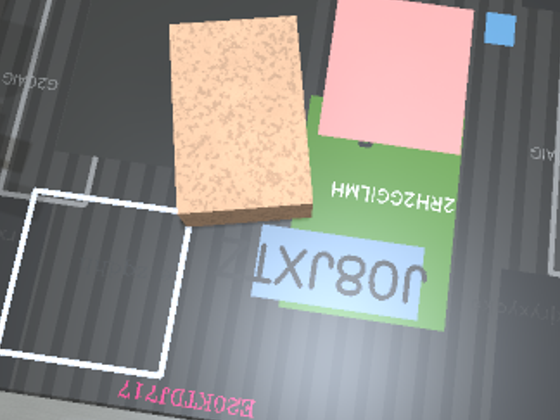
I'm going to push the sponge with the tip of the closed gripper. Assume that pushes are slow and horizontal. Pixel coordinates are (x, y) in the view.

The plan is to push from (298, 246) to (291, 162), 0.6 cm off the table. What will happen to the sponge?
It slides, and turns counterclockwise by about 15° (seen from above).
